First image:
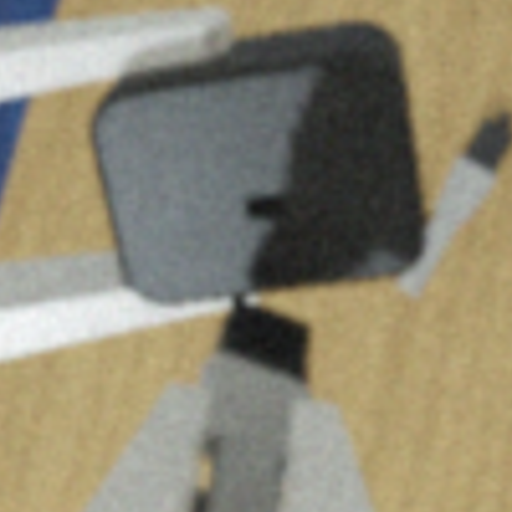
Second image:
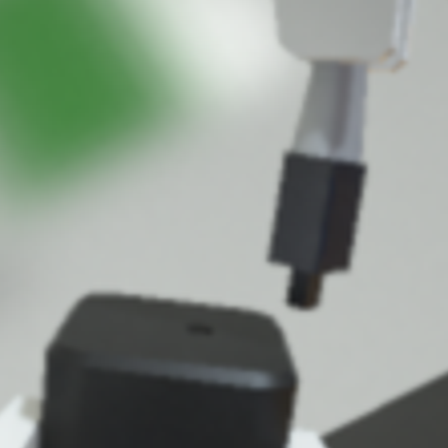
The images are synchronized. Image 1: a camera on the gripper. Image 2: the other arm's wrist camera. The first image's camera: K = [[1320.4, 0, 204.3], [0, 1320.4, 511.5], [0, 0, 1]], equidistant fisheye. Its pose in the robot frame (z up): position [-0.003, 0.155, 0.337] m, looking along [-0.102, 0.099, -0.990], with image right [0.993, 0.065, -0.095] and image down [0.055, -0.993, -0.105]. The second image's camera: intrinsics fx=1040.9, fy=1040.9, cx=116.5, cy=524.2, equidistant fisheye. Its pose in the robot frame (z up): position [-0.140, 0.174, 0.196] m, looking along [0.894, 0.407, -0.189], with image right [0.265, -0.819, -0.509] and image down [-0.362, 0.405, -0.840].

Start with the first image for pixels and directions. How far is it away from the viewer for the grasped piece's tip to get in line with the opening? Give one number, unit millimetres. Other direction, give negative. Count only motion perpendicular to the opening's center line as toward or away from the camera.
-12.0
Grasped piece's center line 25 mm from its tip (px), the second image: (334, 107)
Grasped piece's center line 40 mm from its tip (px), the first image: (242, 494)
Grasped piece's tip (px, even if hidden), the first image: (265, 316)
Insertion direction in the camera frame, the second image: [-0.10, 0.91, 0.40]
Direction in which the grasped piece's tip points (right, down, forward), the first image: [0.09, -0.55, 0.83]
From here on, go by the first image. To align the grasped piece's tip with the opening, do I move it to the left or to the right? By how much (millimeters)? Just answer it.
Left, 2.7 mm
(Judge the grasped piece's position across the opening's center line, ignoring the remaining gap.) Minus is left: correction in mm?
-2.7 mm
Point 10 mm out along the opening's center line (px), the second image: (208, 250)
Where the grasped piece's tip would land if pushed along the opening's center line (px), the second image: (296, 344)
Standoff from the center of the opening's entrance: 4.7 mm
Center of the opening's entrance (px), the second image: (199, 329)
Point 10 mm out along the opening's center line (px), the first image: (258, 235)
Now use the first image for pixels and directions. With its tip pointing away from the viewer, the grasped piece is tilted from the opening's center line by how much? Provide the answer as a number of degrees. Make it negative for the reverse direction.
-1.1
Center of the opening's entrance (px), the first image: (265, 207)
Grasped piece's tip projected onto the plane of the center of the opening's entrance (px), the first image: (268, 301)
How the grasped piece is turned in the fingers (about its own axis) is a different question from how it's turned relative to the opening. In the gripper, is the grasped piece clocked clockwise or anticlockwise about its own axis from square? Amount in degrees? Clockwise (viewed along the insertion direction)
Can't tell exactly from this view: somewhere between 42.0 degrees clockwise and 8.0 degrees clockwise. A closer look or another angle would help.
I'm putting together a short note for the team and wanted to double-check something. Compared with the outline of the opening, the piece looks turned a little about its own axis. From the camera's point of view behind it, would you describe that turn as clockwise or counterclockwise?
Clockwise
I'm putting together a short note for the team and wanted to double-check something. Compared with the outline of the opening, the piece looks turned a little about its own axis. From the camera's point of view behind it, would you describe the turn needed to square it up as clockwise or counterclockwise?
Counterclockwise
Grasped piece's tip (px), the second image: (301, 308)
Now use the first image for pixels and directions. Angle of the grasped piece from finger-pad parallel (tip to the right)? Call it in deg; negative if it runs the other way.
0.0
